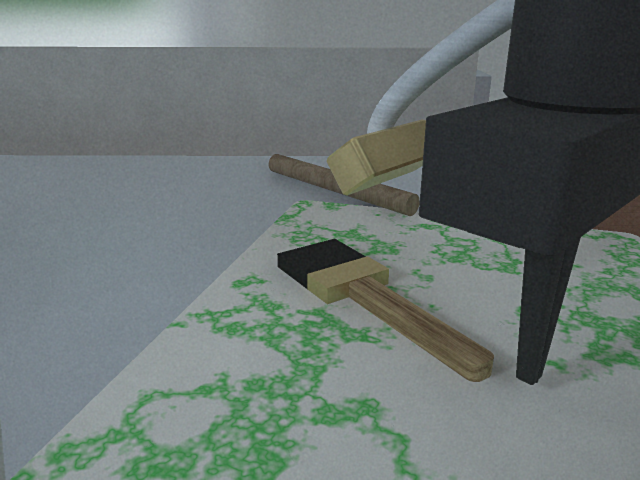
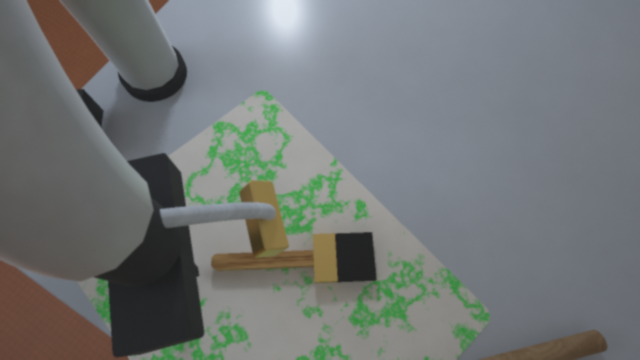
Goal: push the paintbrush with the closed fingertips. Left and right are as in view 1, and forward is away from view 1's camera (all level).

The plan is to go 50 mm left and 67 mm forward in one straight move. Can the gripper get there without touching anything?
No
